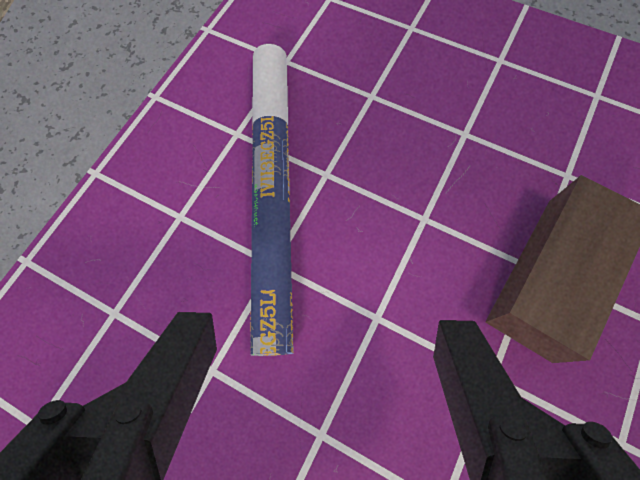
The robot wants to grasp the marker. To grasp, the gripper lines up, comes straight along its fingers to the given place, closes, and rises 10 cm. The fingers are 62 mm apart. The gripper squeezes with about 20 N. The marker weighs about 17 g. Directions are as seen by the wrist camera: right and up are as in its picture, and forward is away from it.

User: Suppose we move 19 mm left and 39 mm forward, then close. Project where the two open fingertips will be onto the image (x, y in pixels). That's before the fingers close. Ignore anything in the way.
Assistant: (192, 309) and (356, 314)

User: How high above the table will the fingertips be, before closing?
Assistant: 12 mm

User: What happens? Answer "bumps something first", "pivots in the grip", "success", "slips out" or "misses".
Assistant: success

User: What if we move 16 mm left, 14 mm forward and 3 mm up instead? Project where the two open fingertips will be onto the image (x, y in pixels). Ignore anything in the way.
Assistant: (175, 312) and (370, 318)

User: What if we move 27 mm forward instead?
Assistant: (234, 315) and (413, 320)

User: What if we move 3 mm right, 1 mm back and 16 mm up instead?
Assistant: (224, 274) and (448, 280)

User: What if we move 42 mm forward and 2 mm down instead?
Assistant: (243, 312) and (404, 317)

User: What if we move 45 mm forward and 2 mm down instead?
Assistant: (244, 311) and (402, 316)

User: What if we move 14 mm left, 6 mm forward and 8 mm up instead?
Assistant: (174, 302) and (383, 308)

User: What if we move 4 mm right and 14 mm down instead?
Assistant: (229, 382) and (450, 390)
